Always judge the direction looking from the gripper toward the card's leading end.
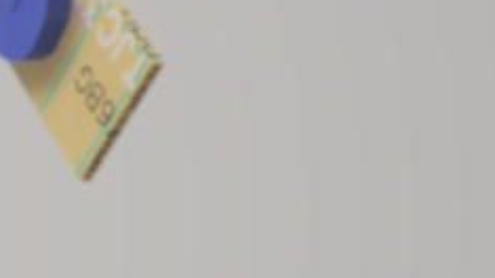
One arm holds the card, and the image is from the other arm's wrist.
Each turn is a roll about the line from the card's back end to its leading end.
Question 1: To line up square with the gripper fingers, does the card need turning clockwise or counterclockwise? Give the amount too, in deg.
clockwise, 5°
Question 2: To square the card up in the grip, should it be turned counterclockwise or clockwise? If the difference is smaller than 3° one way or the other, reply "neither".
clockwise
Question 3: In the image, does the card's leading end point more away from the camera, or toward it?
toward
